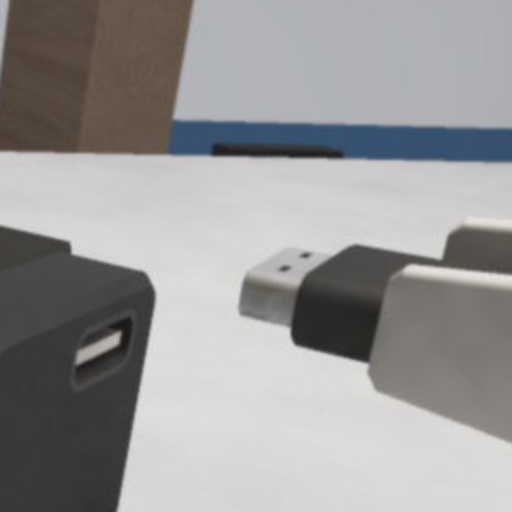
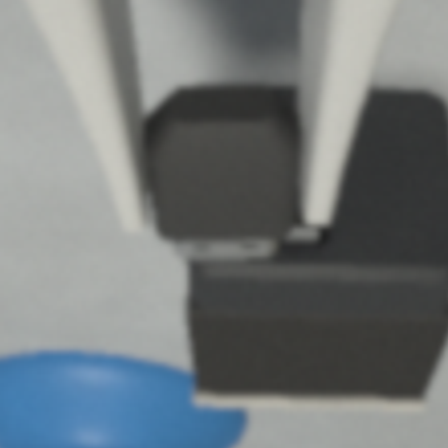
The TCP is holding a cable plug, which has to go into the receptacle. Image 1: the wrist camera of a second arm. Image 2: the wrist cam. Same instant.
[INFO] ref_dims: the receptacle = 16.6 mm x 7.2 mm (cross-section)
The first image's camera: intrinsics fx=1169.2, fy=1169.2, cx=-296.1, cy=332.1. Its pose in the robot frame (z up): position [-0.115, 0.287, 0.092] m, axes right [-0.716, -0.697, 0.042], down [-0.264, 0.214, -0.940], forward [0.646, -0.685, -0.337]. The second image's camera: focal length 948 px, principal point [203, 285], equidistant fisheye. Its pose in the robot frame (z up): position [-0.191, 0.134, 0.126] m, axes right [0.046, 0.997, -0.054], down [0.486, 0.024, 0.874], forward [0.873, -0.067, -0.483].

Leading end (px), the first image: [264, 280]
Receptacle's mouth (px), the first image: [104, 349]
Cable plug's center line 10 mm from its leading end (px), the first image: [344, 297]
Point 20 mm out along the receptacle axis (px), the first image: [249, 391]
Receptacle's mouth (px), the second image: [281, 230]
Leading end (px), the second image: [224, 240]
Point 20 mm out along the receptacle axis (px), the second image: [284, 162]
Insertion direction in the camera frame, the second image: [0.05, 0.49, 0.87]
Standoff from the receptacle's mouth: 16.2 mm
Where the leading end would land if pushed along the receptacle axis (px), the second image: [227, 290]
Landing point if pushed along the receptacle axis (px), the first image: [147, 253]

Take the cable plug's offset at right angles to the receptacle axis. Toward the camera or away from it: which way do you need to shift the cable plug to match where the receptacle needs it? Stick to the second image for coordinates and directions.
Away

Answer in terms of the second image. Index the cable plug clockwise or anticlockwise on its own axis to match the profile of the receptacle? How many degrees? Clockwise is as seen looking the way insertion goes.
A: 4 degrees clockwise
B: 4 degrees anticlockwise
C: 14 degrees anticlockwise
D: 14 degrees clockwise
A

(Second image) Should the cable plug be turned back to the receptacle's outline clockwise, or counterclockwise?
clockwise

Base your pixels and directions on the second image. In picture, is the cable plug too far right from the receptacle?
No

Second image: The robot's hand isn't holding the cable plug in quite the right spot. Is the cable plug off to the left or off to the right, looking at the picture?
It's off to the left.

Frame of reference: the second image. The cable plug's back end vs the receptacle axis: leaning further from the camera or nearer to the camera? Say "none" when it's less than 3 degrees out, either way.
none

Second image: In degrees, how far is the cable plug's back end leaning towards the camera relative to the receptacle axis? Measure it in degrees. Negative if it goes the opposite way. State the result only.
1

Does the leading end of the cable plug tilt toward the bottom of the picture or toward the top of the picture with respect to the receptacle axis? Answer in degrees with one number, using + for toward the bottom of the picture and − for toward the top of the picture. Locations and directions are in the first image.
1
